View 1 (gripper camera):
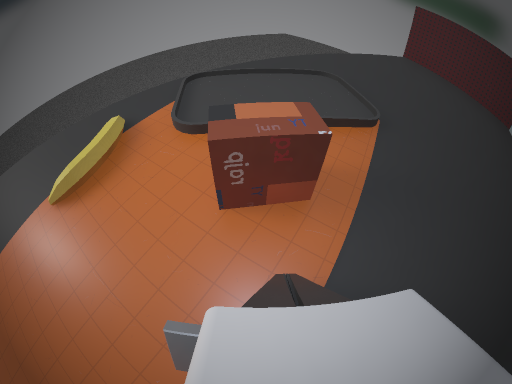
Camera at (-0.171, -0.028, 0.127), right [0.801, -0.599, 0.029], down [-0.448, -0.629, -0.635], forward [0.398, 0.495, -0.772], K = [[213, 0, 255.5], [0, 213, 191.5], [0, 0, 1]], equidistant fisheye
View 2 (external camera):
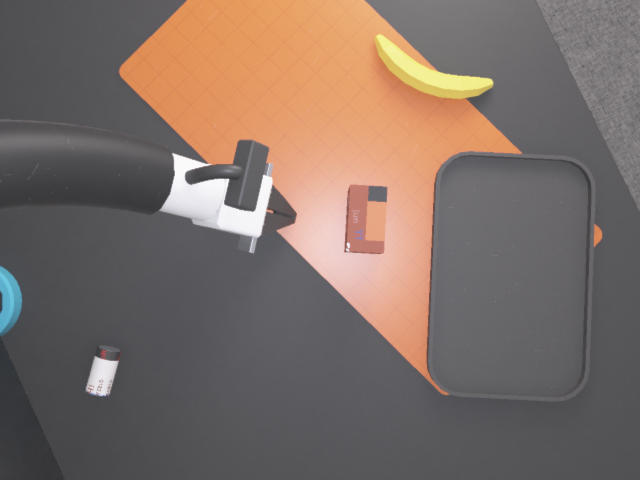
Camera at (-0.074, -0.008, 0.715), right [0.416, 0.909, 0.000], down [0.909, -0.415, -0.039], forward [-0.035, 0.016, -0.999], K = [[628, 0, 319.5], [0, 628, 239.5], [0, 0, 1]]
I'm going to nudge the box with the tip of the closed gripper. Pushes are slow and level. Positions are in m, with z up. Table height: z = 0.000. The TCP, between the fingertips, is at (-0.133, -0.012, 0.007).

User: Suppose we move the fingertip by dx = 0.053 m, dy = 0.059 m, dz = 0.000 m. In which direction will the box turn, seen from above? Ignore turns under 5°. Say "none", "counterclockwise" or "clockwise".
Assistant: counterclockwise
